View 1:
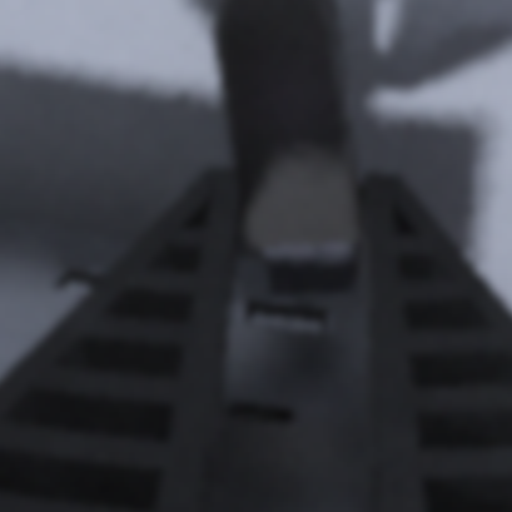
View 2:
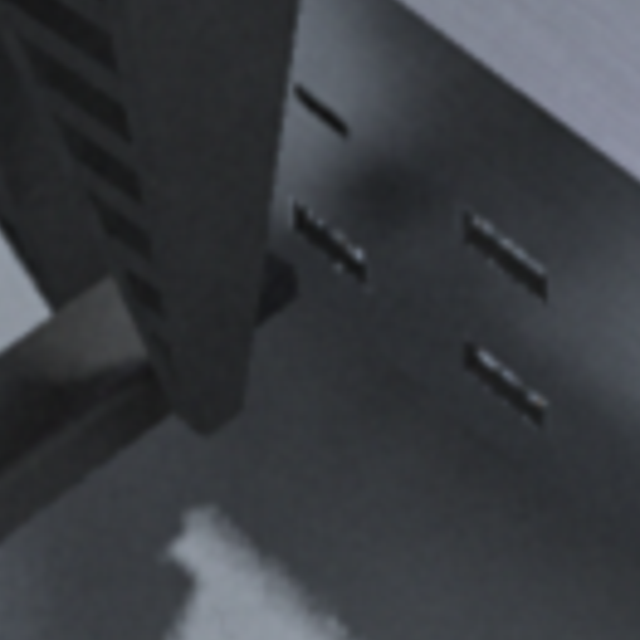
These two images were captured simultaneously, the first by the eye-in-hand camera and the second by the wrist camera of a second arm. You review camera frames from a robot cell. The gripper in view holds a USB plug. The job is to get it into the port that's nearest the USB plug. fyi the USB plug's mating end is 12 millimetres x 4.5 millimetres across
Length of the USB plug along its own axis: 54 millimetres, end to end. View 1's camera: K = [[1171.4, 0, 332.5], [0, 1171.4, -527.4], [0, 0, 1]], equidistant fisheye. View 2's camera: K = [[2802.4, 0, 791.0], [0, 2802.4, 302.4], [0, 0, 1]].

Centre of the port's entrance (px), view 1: (286, 315)
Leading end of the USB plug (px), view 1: (314, 284)
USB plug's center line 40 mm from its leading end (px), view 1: (282, 66)
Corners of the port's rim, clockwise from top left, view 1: (247, 298), (332, 309), (328, 331), (240, 320)
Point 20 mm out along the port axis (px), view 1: (288, 215)
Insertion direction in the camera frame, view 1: [-0.03, 1.00, 0.07]
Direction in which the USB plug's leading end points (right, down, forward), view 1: [0.09, 0.99, 0.12]
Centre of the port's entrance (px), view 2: (330, 244)
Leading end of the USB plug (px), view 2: (258, 259)
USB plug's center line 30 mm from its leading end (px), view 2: (46, 411)
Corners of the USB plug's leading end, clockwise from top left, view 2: (215, 222), (296, 264), (301, 297), (220, 255)
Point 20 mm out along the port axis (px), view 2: (182, 339)
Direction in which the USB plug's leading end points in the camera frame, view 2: [0.59, -0.52, 0.62]
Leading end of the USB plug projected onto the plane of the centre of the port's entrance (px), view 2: (308, 228)
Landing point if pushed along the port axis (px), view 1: (313, 316)
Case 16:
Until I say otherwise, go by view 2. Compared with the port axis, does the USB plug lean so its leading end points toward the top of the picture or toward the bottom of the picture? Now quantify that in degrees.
Up, 2.8 degrees
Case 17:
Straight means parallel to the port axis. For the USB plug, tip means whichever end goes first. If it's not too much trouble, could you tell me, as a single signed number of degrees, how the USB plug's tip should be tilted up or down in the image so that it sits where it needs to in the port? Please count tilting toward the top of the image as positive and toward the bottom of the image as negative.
-2.8°
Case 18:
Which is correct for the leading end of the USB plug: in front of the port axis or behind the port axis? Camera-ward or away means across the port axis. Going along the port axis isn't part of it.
Behind
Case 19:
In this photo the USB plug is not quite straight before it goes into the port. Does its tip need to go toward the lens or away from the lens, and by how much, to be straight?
Toward the lens, 7.1°
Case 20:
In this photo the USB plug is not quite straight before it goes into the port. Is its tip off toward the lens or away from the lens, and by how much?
Away from the lens, 7.1°
